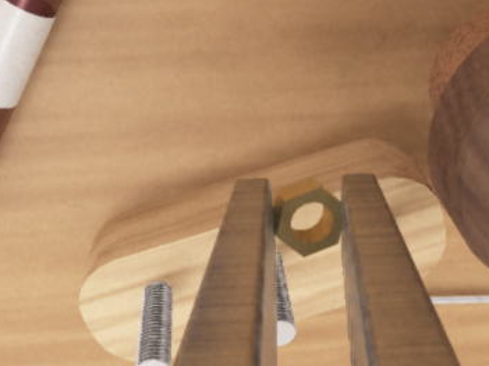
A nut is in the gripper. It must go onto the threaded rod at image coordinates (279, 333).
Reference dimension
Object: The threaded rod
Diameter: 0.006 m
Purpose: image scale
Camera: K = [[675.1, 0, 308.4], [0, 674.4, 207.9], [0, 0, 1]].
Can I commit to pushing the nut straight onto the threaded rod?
No. Tilt the nut's tail end 8 degrees to the left and 8 degrees away from the viewer, pivoting on its leading end. Move the nut 7.7 mm to the left and 24.2 mm away from the viewer. Then guide it straight on.
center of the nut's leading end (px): (303, 210)
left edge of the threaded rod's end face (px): (262, 337)
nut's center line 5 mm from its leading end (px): (311, 222)
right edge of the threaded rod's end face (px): (296, 330)
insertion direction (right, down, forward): [-0.15, -0.51, 0.85]
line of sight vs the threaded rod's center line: 42 degrees
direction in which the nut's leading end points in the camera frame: [-0.27, -0.35, 0.90]
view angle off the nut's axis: 26 degrees
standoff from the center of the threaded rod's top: 1.1 mm
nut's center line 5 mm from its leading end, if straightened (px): (307, 228)
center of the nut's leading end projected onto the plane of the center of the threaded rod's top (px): (301, 206)
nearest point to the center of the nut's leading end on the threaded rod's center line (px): (280, 338)
